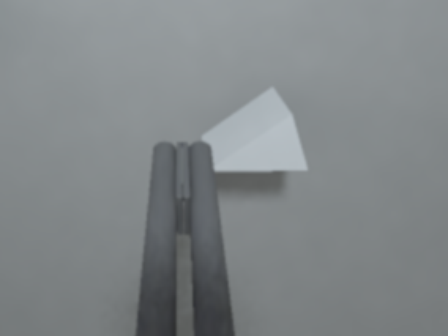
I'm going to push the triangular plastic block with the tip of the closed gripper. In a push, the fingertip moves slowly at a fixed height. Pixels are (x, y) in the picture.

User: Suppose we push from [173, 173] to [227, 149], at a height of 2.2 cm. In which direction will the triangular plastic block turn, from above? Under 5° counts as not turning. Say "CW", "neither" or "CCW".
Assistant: CW
